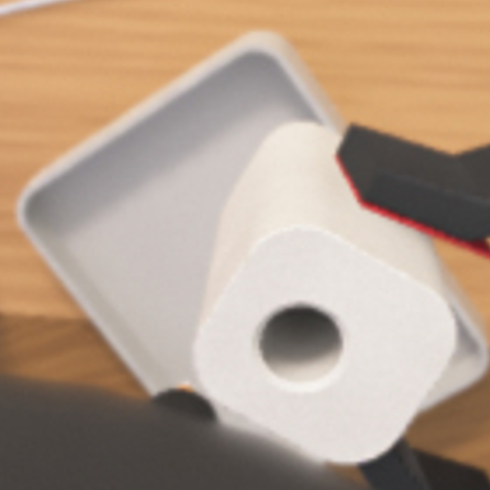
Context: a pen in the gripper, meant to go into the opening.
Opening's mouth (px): (301, 347)
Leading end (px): (187, 385)
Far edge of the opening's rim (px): (296, 385)
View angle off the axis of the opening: 22°
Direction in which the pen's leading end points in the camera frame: [-0.02, -0.20, 0.98]
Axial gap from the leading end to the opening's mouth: 25.5 mm
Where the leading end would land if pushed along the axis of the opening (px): (201, 312)
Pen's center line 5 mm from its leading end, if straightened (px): (183, 402)

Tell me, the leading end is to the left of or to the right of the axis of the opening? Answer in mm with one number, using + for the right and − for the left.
-14.4

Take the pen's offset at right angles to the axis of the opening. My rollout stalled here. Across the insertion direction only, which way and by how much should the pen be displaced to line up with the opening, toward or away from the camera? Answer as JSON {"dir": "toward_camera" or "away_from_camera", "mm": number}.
{"dir": "away_from_camera", "mm": 3.8}

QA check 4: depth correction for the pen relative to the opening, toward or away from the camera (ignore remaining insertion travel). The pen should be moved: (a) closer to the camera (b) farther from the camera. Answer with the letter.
b

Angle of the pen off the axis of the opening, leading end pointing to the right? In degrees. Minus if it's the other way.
-1
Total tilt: 3°
